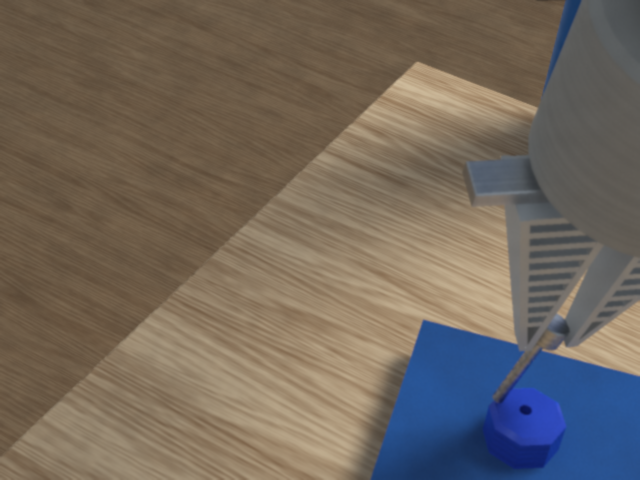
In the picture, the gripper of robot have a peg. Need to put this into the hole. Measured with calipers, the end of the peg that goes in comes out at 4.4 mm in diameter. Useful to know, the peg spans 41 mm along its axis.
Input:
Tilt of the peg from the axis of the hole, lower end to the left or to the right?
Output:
Left

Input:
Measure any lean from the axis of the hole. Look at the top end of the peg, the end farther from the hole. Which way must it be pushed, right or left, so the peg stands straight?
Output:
Left

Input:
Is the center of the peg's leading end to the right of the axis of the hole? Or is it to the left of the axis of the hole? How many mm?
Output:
11 mm left

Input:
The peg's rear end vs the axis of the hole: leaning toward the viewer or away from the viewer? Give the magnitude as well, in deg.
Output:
9.7° away

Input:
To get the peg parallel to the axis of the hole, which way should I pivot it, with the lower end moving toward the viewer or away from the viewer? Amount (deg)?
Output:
9.7° away
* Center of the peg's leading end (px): (497, 398)
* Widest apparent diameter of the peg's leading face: 12 px
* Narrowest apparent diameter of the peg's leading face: 7 px
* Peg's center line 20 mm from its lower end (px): (524, 362)
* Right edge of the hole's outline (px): (531, 411)
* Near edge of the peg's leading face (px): (496, 402)
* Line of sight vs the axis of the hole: 42.3°

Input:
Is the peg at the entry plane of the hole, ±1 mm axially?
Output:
Yes
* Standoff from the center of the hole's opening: 1 mm
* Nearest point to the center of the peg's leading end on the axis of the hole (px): (526, 408)
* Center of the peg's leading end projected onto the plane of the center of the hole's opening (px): (497, 400)
